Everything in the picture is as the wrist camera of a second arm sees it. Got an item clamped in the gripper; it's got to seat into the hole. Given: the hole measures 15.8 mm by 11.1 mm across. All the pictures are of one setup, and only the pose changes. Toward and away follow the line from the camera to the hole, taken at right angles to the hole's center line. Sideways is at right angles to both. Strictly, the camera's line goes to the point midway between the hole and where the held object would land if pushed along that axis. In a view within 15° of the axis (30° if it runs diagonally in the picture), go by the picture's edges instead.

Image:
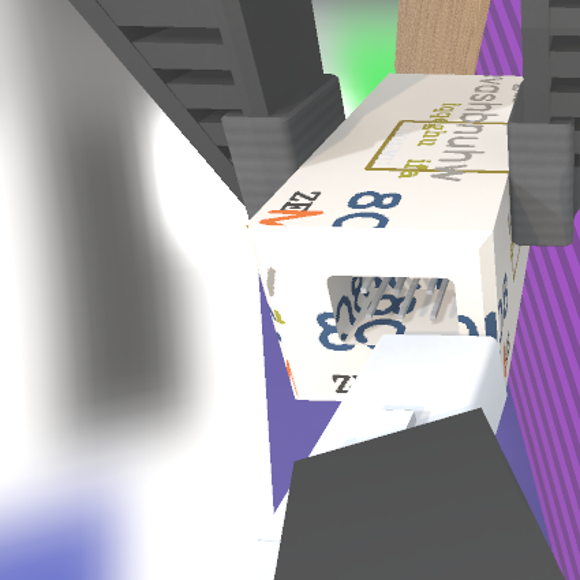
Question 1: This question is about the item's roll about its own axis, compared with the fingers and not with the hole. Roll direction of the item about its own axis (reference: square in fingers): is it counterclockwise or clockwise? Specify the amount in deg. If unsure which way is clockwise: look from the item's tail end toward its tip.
counterclockwise, 5°

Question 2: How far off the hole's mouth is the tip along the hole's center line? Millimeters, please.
1 mm

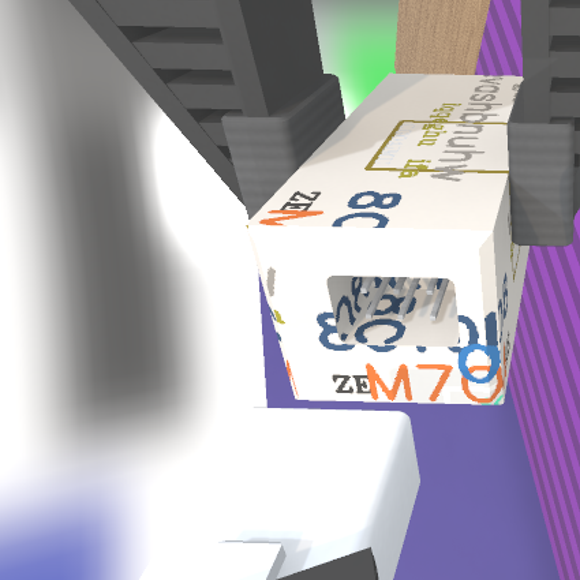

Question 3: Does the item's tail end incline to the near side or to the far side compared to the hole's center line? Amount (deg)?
0°

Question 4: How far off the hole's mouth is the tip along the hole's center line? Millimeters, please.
20 mm

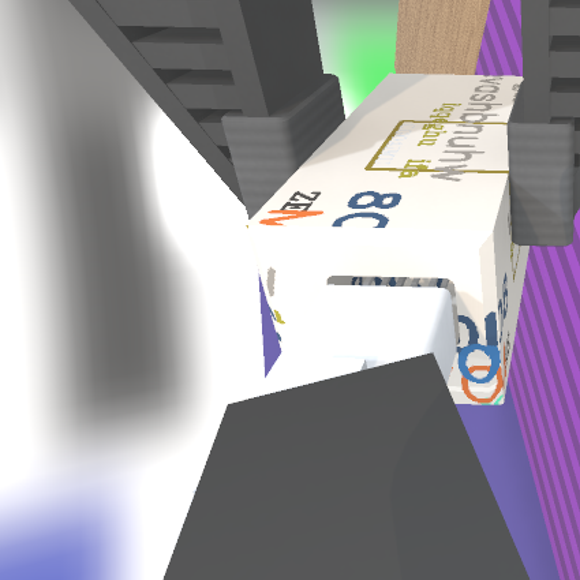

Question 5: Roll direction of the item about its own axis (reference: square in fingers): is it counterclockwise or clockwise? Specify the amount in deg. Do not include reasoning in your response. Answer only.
0°

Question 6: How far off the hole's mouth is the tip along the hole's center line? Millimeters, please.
1 mm

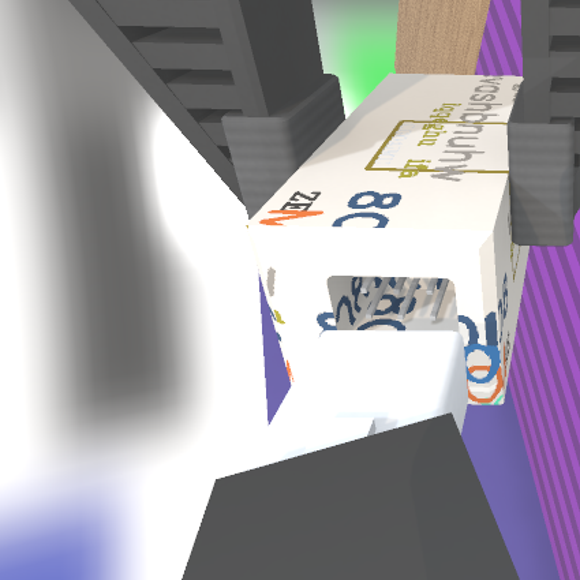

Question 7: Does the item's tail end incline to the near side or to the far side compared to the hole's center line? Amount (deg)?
near side, 2°

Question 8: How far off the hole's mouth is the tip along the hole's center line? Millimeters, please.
9 mm

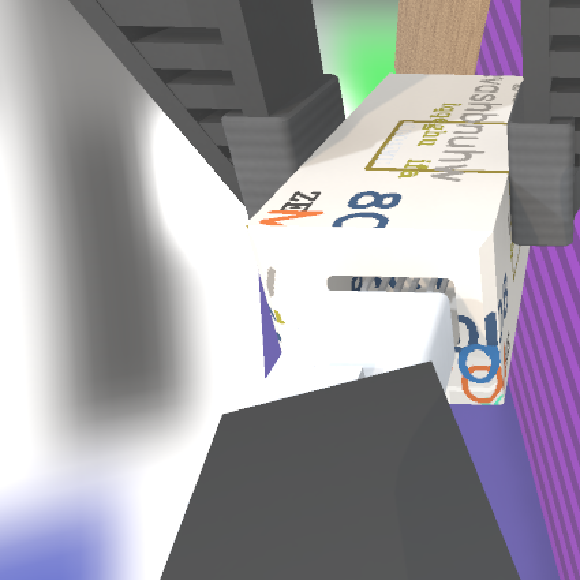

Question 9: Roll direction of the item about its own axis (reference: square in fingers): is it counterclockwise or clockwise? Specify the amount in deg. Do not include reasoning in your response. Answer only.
0°

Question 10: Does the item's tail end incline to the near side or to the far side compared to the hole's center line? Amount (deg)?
0°

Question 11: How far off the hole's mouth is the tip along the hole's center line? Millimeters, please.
2 mm

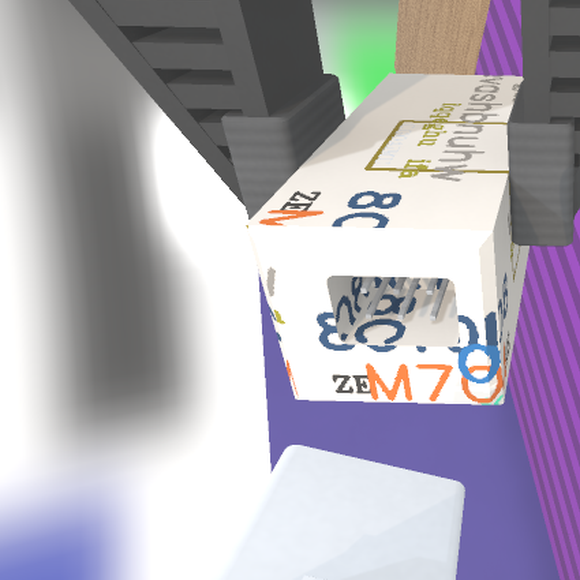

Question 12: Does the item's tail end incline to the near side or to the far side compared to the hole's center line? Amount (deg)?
near side, 18°

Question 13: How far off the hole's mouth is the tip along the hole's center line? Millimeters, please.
27 mm

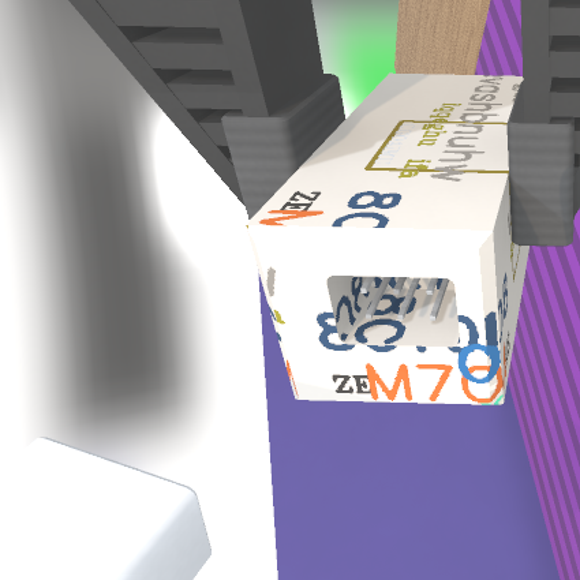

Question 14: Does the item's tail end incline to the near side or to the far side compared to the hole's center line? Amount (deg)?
far side, 7°

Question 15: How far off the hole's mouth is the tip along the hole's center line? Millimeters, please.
26 mm

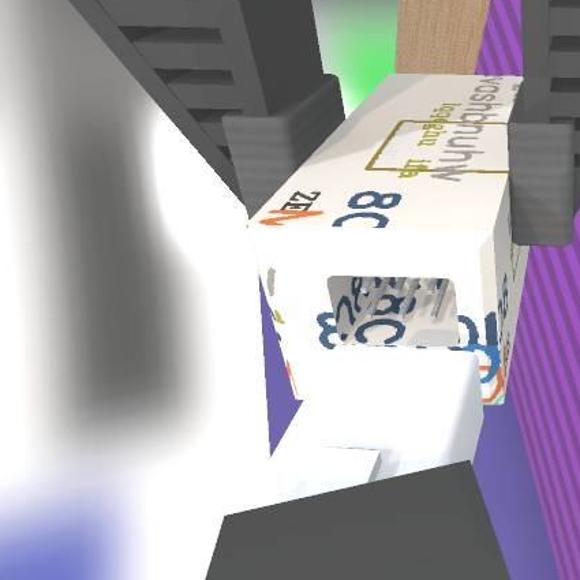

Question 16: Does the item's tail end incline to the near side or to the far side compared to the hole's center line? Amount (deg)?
far side, 2°

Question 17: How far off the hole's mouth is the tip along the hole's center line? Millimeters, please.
12 mm
